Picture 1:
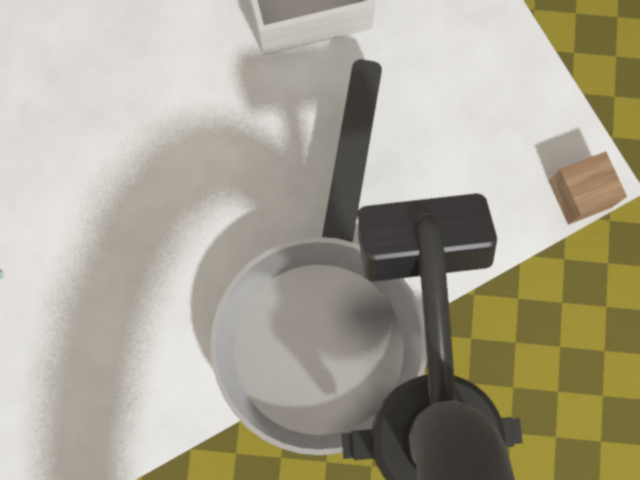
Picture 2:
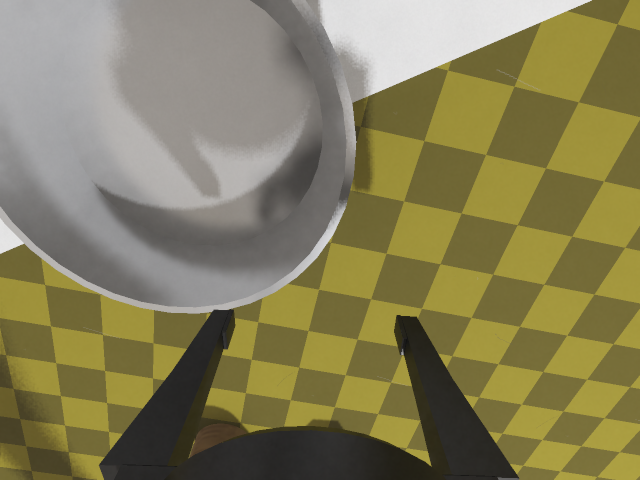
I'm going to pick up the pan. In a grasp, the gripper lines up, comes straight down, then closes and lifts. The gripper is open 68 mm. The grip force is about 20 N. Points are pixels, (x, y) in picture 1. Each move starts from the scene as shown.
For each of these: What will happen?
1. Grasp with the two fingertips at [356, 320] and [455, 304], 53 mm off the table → The fingers miss it, and close on air.
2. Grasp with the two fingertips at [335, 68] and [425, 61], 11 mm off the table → The fingers miss it, and close on air.
